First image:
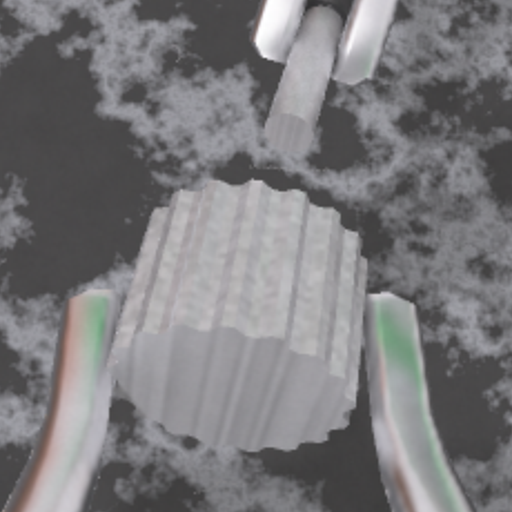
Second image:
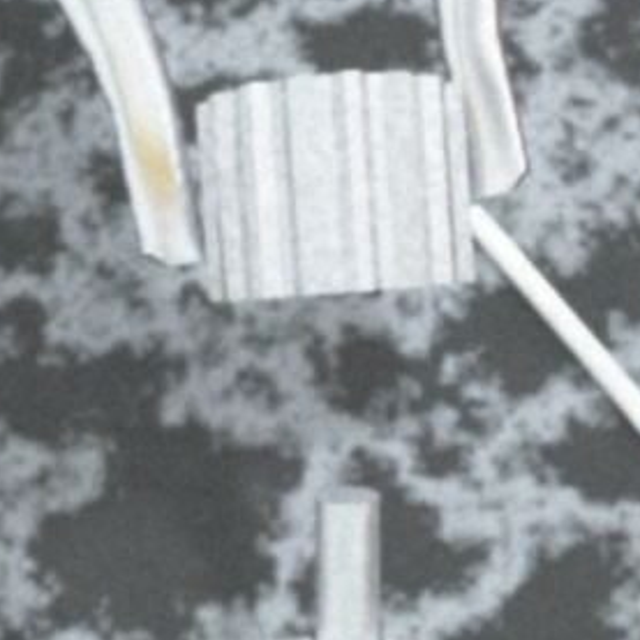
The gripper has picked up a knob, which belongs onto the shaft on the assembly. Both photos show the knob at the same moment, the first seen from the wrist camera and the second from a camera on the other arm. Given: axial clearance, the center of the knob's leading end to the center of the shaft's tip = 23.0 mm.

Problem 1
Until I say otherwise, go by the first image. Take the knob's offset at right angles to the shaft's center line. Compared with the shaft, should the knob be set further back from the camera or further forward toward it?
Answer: Further forward

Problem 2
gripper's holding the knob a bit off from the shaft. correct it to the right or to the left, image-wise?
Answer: to the left

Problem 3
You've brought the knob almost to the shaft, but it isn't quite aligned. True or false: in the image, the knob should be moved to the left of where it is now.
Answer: True

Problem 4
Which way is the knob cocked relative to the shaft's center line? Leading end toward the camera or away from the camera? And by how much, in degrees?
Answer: 3 degrees toward

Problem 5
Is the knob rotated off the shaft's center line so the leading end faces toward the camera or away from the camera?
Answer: toward

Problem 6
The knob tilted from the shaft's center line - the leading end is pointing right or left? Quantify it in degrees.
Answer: 5 degrees left

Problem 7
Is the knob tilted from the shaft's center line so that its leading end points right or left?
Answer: left

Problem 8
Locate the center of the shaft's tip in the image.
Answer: (288, 132)

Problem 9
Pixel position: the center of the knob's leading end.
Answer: (255, 256)

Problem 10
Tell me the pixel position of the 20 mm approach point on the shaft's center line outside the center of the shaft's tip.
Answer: (259, 227)

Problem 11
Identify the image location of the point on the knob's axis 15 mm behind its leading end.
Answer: (237, 351)

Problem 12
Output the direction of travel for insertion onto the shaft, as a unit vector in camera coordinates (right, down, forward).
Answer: [0.17, -0.57, 0.81]

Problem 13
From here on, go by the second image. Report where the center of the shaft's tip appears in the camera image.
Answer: (347, 495)

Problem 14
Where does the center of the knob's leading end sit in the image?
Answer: (342, 289)

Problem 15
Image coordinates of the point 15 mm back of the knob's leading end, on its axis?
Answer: (333, 154)

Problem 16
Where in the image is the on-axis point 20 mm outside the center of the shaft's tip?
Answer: (347, 318)

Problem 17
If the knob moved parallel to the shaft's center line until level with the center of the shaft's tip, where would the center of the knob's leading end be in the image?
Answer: (342, 489)

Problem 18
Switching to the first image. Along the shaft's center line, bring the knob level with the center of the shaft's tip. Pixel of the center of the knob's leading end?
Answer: (288, 145)
